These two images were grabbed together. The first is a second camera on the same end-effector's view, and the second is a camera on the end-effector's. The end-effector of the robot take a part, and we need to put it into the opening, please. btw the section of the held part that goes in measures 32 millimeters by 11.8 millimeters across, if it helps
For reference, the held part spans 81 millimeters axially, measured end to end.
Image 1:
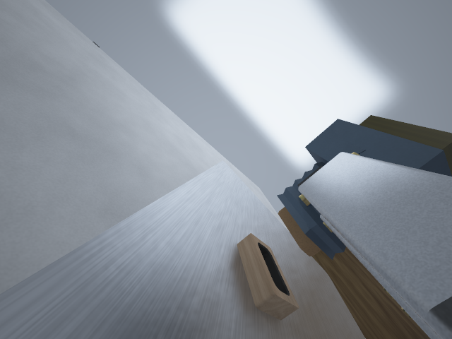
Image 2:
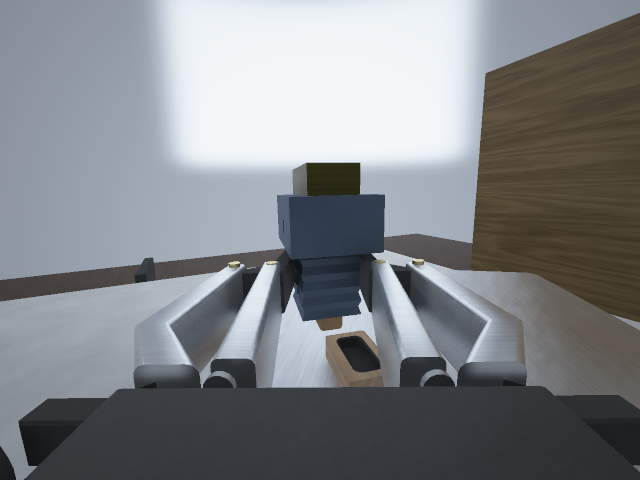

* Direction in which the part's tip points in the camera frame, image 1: [-0.72, 0.66, 0.18]
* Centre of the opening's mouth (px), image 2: [357, 352]
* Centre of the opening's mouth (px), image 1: [272, 266]
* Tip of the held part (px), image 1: [292, 233]

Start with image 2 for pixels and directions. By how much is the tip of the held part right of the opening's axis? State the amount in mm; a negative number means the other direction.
-19

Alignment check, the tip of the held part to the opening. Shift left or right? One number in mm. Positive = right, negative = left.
19
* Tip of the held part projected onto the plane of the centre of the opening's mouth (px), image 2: [325, 364]
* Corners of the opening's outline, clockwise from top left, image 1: [257, 241], [269, 250], [290, 295], [276, 287]
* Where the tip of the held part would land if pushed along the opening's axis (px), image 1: [256, 261]

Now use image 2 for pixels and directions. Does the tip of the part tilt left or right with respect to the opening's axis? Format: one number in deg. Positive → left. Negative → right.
0

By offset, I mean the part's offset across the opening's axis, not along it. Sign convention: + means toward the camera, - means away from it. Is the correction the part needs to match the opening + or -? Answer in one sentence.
The correction is -.

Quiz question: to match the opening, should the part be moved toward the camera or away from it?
Away from it
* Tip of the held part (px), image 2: [324, 317]
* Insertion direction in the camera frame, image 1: [-0.72, 0.66, 0.18]
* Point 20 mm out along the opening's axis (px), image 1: [294, 249]

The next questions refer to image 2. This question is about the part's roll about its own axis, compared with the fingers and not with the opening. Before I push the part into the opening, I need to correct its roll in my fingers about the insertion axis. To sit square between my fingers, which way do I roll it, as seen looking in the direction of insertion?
Clockwise

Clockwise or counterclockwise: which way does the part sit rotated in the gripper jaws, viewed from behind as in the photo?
Counterclockwise
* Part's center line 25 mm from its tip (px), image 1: [326, 206]

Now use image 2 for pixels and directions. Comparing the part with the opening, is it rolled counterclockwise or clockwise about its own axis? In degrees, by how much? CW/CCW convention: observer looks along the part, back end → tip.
2° clockwise
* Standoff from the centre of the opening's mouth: 29 mm
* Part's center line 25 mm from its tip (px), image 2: [323, 273]
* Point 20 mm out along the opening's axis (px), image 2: [357, 321]
